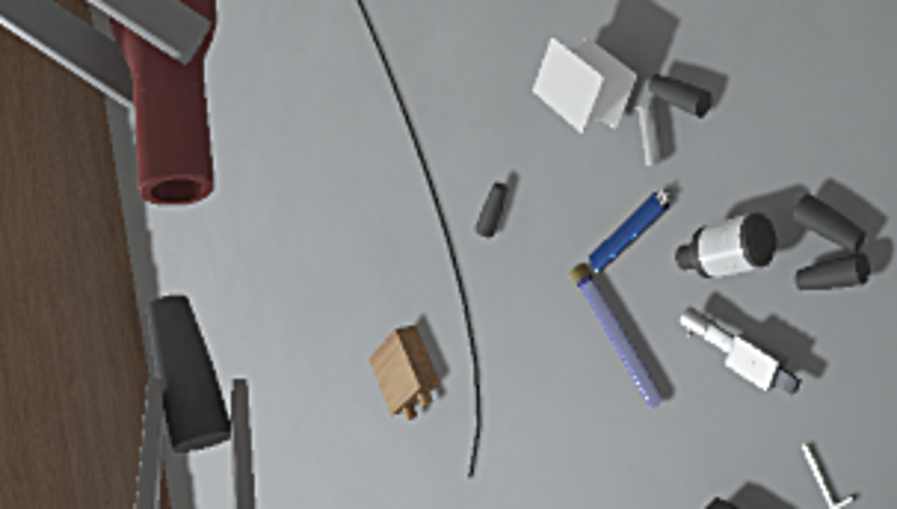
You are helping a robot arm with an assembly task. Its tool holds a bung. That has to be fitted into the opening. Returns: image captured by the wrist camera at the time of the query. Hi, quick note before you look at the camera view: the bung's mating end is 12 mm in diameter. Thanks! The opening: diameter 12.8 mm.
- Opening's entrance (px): (177, 191)
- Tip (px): (167, 303)
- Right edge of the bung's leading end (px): (188, 298)
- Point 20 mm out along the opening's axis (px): (183, 270)
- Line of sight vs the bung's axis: 69°
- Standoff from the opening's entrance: 30.2 mm
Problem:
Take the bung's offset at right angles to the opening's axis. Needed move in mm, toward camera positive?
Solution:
-8.2 mm
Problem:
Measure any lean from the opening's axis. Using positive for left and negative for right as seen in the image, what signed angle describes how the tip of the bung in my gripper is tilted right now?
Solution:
10°
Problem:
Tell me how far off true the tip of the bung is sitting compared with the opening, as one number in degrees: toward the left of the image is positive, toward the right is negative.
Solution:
10°
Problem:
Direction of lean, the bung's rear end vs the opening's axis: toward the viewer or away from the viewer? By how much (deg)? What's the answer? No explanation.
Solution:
Toward, 4°
